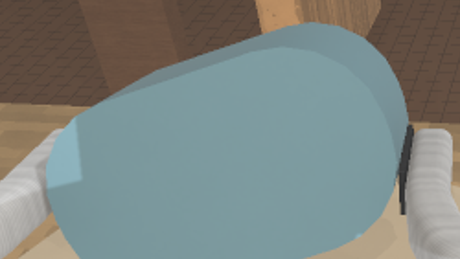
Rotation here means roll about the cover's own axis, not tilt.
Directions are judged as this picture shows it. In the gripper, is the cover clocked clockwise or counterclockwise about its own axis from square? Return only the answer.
Counterclockwise

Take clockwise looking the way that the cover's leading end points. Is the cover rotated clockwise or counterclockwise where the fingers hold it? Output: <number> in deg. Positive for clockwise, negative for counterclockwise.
-18

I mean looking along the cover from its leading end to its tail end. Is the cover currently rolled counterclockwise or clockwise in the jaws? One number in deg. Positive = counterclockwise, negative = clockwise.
-18
